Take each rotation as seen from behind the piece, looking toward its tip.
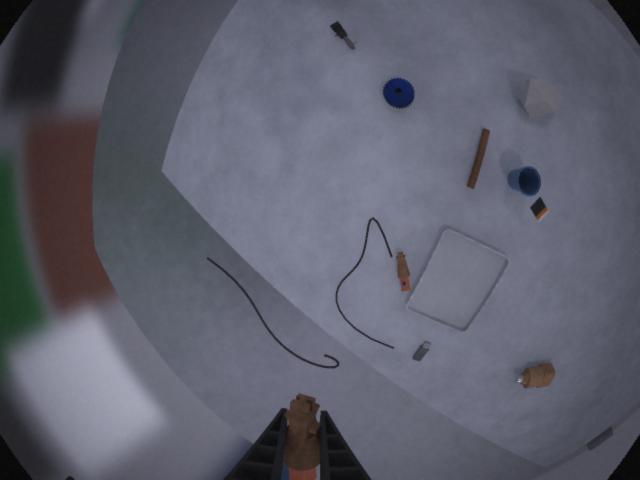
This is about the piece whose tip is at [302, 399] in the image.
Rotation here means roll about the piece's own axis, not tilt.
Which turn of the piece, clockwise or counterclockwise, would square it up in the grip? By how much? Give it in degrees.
clockwise, 24.9 degrees
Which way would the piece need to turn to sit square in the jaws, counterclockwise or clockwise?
clockwise
